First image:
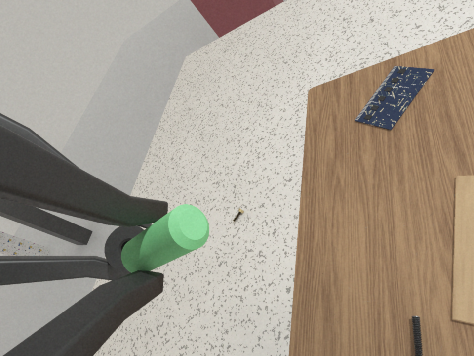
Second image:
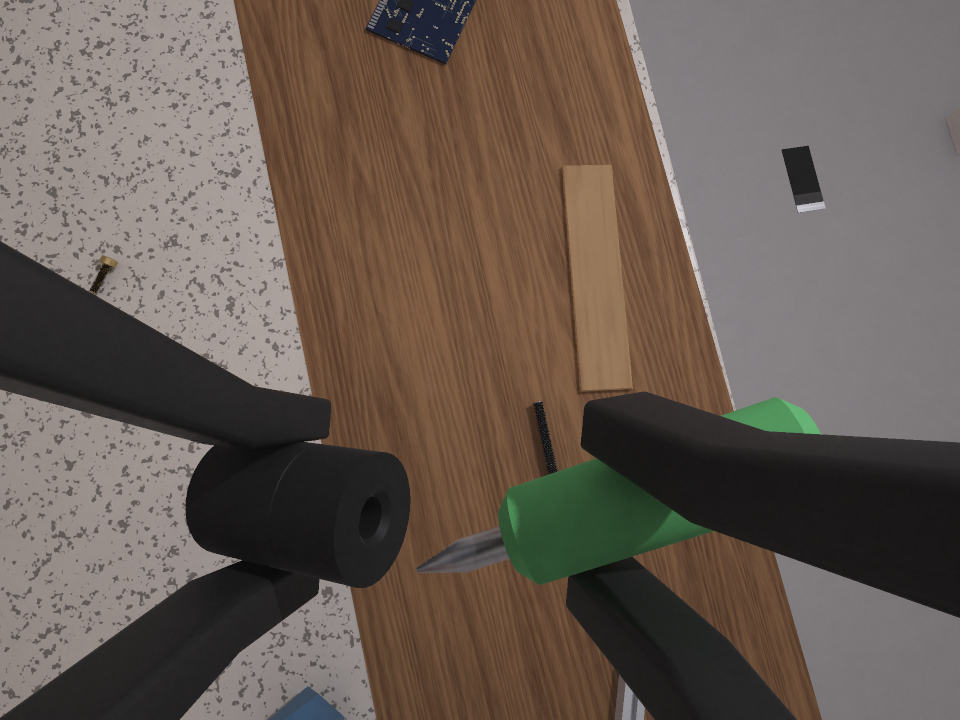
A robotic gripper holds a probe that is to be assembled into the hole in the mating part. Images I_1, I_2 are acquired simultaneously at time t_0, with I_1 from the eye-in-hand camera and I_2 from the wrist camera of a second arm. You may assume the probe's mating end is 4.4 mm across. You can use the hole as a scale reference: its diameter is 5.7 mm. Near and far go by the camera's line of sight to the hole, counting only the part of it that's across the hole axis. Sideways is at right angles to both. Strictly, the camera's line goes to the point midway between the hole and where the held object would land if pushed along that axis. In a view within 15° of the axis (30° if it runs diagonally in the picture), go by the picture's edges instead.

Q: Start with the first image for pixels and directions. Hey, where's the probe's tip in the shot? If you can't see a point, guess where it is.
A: (123, 265)
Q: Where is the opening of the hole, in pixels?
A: (128, 248)
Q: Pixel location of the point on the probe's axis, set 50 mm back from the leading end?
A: (190, 225)
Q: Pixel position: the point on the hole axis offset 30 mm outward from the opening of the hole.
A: (129, 257)
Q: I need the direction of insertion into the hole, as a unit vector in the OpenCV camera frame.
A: [-0.34, 0.12, 0.93]
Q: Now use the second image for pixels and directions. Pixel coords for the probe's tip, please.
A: (417, 570)
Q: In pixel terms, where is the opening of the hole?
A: (375, 518)
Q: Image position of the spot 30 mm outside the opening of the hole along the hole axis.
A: (593, 558)
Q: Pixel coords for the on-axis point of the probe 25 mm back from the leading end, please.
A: (598, 511)
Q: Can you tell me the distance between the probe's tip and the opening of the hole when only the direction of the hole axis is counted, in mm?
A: 6.8 mm
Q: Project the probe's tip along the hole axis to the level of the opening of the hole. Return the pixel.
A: (374, 561)
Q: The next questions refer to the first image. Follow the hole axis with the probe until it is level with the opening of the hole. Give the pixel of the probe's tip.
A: (124, 262)
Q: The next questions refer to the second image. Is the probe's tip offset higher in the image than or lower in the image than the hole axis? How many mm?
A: Lower, 5.4 mm
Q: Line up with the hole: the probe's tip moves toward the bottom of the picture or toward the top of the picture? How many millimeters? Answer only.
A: Up, 5.4 mm
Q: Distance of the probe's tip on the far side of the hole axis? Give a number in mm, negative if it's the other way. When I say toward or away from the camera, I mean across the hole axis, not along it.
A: 2.1
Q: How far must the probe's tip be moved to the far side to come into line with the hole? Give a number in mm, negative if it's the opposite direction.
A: -2.1
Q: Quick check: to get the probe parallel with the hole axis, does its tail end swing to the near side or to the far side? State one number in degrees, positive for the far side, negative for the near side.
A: -4.6
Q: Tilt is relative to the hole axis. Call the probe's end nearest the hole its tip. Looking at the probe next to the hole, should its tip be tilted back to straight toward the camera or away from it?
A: Its tip should be tilted back away from the camera.
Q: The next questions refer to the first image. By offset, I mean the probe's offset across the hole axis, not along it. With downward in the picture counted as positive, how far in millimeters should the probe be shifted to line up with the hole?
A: -5.6 mm
